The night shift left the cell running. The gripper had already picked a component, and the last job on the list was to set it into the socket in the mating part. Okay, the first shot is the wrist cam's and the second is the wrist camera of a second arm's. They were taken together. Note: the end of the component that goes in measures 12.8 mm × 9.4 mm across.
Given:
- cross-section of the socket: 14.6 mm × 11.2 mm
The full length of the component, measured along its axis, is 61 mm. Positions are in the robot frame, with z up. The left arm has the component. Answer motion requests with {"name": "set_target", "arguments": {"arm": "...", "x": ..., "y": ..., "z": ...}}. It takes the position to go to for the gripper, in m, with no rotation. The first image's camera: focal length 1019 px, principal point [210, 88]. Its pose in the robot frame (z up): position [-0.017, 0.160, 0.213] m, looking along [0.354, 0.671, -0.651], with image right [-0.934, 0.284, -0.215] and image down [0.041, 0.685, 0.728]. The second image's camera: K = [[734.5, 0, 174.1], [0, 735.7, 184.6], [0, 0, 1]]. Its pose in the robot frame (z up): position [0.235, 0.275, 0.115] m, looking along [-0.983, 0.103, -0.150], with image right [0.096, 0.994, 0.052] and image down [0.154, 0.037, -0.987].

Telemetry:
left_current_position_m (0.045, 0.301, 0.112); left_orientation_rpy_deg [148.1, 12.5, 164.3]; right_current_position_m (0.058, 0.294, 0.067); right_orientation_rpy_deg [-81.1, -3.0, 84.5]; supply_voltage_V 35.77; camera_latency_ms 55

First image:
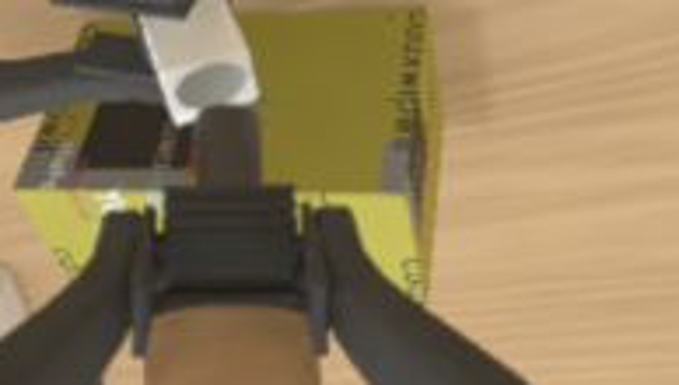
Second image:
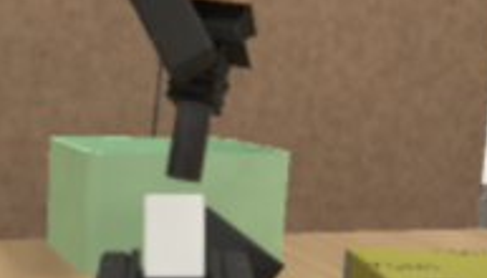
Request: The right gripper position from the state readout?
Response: (0.058, 0.294, 0.067)
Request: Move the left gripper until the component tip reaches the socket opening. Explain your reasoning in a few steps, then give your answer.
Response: Now at (0.045, 0.301, 0.112)
Move by (0.004, -0.002, -0.006)
x: 0.045 + 0.004 = 0.049
y: 0.301 - 0.002 = 0.299
z: 0.112 - 0.006 = 0.106
=> {"name": "set_target", "arguments": {"arm": "left", "x": 0.049, "y": 0.299, "z": 0.106}}
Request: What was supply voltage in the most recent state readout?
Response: 35.77 V
